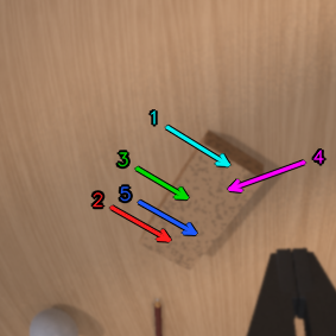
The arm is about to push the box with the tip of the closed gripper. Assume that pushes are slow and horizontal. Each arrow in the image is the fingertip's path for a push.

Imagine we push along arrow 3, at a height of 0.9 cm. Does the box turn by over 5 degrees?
No.
